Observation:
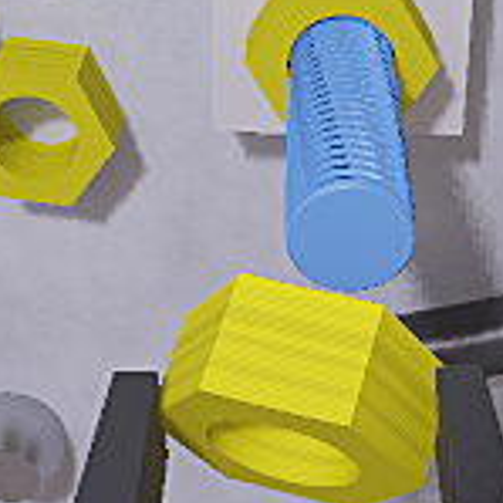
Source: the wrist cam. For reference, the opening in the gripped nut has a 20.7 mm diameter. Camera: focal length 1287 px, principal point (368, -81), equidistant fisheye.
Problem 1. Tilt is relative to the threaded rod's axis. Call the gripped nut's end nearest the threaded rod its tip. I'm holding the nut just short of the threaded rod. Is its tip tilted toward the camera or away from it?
Toward the camera.
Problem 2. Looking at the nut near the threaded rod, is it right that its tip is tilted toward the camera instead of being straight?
Yes
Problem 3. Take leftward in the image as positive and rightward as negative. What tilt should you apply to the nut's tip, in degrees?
17°
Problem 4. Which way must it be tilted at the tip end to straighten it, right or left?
left
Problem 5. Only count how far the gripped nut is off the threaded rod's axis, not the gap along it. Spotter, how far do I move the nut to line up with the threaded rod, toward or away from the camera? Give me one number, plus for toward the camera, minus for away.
+3.4 mm
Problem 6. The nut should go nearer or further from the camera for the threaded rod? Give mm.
Nearer, 3.4 mm.
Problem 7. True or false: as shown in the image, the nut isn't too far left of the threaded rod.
False
